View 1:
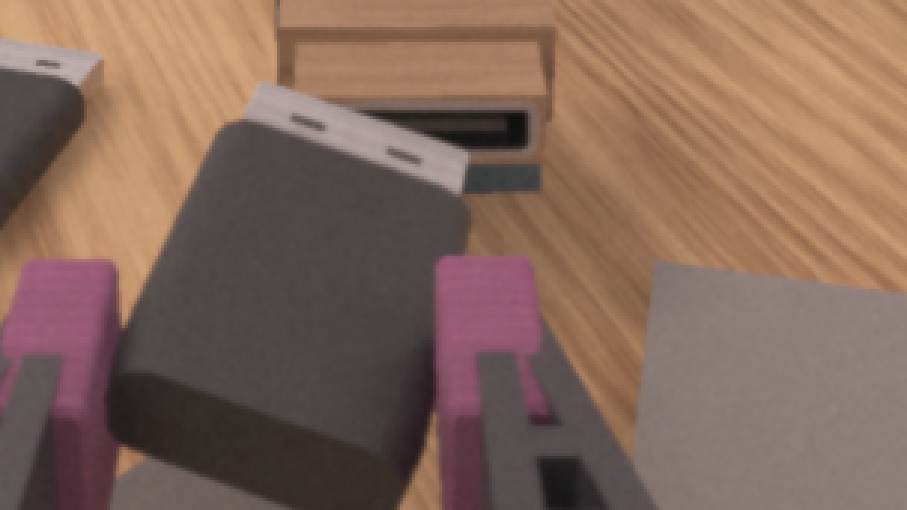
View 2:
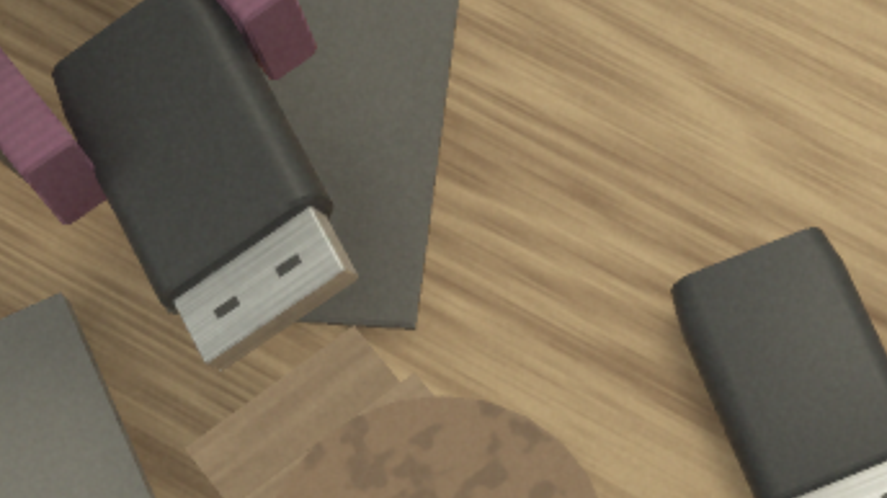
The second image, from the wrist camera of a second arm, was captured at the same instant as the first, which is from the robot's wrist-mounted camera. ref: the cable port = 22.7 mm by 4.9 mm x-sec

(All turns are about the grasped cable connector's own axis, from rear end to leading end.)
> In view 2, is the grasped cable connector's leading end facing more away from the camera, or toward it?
Toward

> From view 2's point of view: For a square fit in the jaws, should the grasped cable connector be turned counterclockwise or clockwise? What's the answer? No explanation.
Clockwise

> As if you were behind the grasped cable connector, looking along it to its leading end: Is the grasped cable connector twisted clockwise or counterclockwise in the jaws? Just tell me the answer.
Clockwise

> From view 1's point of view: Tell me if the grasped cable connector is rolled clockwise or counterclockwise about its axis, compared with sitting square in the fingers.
Clockwise
